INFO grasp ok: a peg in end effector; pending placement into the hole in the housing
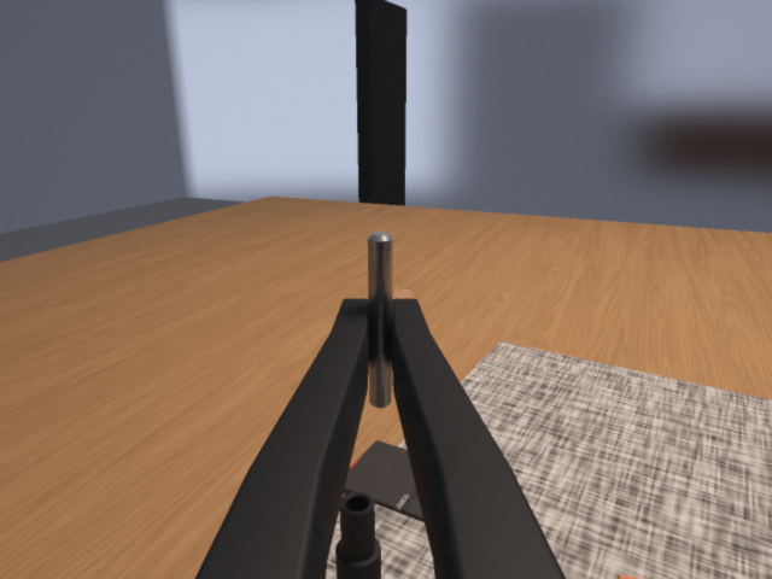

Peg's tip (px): (380,404)
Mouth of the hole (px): (357,502)
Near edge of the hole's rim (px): (356,510)
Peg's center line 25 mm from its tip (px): (380,333)
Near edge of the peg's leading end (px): (380,408)
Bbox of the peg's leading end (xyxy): [372, 400, 387, 408]
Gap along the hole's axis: 0.0370 m
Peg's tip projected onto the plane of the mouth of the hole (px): (380,499)
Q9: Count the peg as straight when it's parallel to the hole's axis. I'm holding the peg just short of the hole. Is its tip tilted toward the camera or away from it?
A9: Away from the camera.
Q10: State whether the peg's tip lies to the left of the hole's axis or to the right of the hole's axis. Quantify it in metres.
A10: Right, 0.0081 m
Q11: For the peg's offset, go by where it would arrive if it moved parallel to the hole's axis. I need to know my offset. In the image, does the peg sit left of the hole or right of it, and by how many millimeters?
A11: Right of it, 8.1 mm
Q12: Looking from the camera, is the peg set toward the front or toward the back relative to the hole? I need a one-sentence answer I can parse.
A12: It is set toward the back.
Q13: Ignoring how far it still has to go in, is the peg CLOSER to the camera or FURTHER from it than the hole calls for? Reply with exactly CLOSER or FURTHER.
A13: FURTHER
